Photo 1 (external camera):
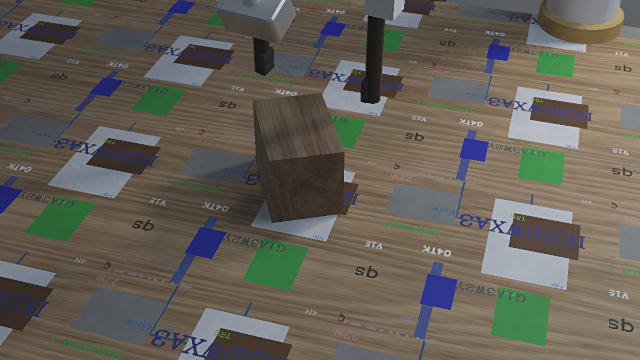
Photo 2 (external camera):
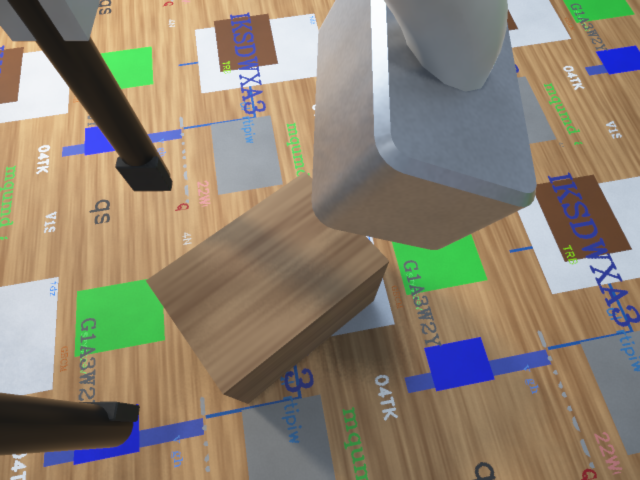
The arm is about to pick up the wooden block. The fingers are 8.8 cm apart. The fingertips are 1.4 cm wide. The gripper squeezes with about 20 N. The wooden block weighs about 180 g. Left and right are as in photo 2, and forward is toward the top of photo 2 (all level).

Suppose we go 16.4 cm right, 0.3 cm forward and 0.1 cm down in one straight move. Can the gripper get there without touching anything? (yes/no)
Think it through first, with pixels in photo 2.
Path of the gripper's tip: [136, 287] to [544, 279]
Height above the table: 6.8 cm to 6.7 cm
Nothing is in the way.
Answer: yes
